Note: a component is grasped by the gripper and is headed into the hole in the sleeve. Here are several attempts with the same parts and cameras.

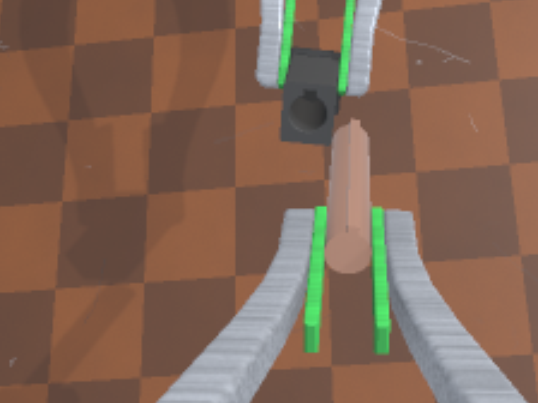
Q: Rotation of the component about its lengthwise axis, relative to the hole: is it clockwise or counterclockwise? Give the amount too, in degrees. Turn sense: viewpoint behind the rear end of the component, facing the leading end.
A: clockwise, 5.1°

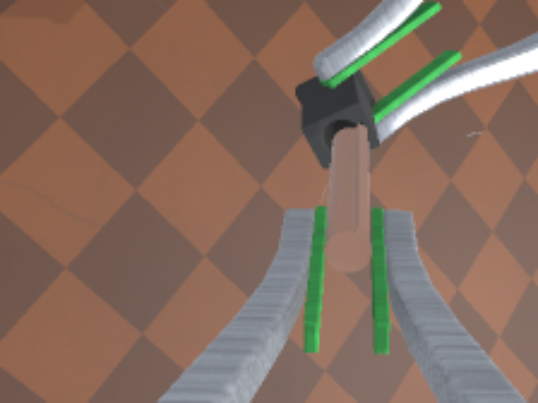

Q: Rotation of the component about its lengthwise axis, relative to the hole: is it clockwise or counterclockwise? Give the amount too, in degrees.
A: counterclockwise, 33.5°

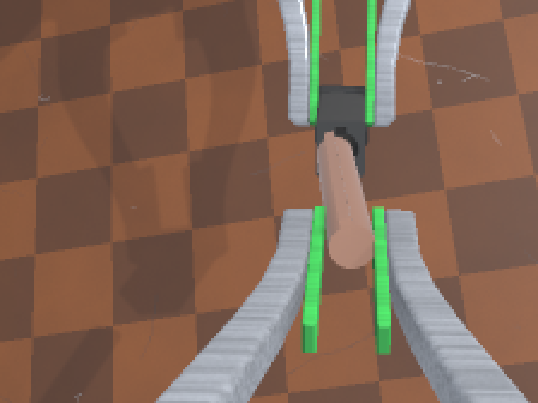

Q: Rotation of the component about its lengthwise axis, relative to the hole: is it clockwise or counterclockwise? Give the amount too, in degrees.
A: counterclockwise, 15.6°
